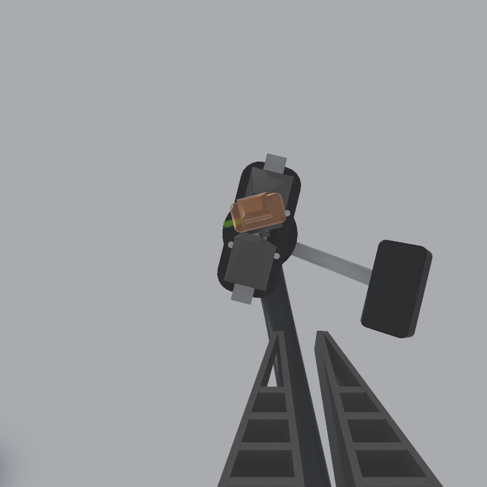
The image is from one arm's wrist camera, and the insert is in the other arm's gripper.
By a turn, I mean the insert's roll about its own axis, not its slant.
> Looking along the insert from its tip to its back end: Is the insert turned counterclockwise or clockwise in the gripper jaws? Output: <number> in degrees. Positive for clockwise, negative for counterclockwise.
-27

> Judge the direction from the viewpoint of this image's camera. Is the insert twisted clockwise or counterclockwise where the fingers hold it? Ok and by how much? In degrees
counterclockwise, 27°

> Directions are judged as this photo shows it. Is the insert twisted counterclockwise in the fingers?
yes

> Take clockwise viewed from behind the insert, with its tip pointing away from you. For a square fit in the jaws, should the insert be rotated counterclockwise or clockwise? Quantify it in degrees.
counterclockwise, 27°
